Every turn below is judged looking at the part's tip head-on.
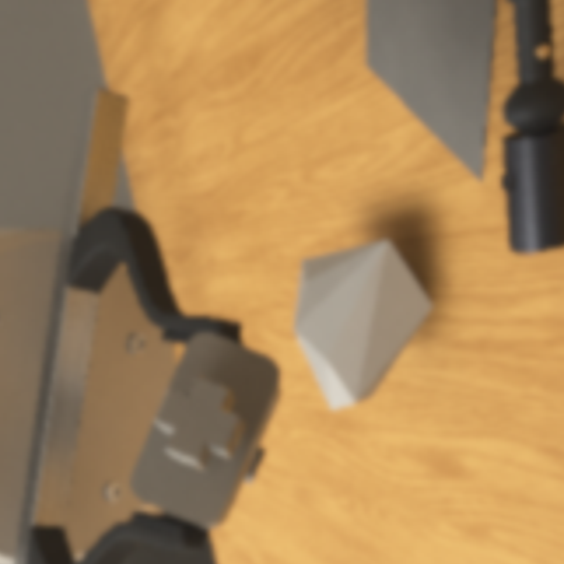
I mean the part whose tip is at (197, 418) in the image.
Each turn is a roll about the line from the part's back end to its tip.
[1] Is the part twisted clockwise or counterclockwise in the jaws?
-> Clockwise
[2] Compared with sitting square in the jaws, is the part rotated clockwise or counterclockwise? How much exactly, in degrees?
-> Clockwise, 13.2°
